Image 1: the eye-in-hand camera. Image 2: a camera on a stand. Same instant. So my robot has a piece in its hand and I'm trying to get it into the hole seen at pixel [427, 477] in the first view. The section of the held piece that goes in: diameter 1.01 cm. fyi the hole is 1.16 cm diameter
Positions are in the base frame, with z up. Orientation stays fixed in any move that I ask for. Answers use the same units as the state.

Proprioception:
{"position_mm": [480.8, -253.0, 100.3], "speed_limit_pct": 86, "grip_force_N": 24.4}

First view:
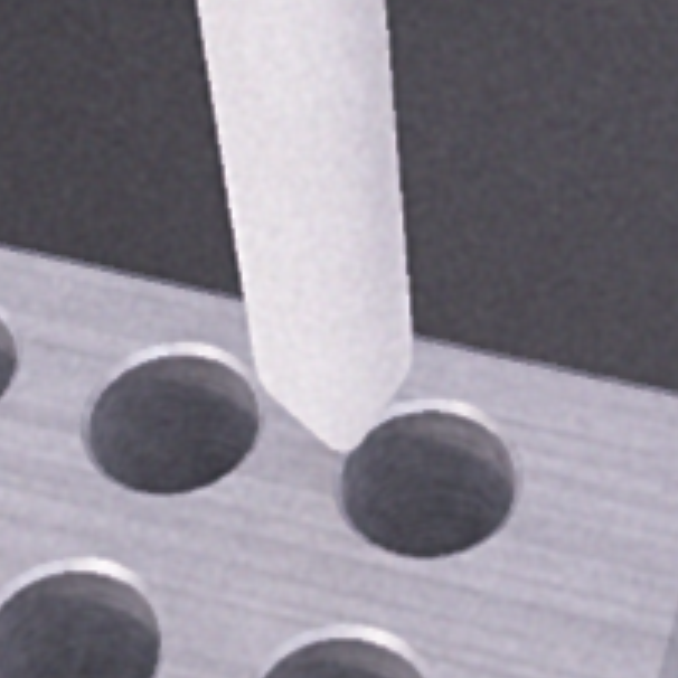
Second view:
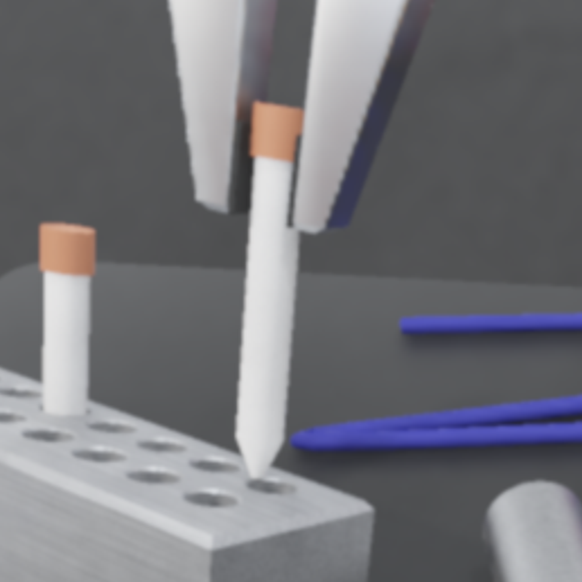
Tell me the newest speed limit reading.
86%
